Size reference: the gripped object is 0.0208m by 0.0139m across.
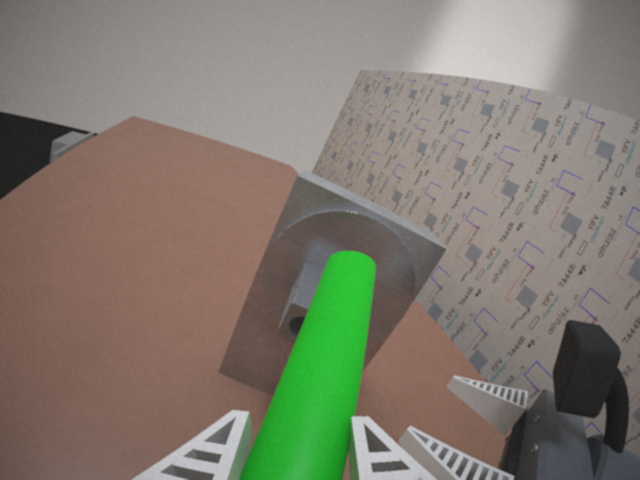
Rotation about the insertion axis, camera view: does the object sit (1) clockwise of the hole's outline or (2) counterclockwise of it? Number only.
2
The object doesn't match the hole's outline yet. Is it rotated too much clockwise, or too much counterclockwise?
It's rotated too much counterclockwise.
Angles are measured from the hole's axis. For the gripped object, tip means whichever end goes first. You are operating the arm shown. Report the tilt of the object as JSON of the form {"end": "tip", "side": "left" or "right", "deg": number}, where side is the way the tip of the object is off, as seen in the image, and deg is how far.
{"end": "tip", "side": "right", "deg": 7}
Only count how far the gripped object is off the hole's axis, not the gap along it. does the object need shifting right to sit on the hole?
no
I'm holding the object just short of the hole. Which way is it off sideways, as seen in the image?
Right.
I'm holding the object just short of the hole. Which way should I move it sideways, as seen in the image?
Left.
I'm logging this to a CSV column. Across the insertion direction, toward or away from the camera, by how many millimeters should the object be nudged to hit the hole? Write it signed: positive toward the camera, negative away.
-40.5
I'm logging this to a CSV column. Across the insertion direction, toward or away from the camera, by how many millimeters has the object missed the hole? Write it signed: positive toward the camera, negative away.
40.5
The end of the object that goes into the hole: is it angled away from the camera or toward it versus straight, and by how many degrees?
Toward the camera, 8°
